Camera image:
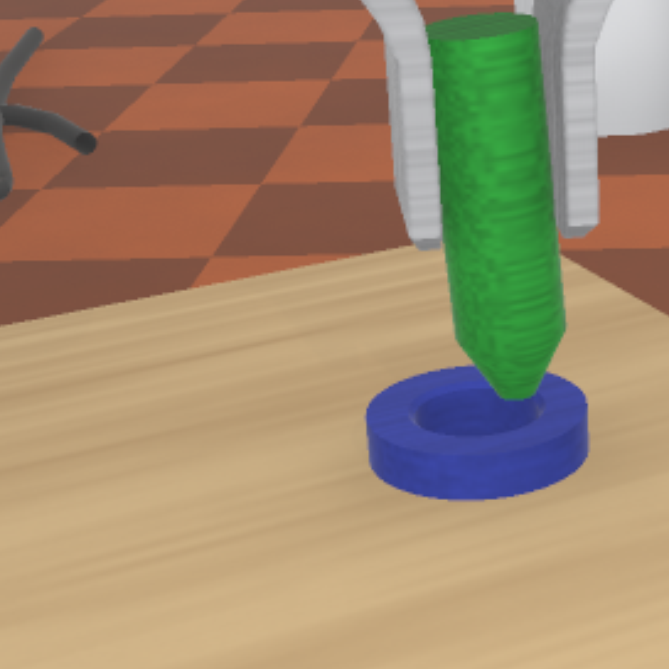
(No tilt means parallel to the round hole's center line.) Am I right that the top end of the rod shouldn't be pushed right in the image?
No
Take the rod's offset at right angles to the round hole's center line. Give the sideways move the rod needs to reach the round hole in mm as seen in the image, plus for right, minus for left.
-4.2 mm
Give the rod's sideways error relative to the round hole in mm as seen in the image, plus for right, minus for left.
+4.2 mm
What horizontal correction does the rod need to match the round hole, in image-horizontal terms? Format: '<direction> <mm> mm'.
left 4.2 mm
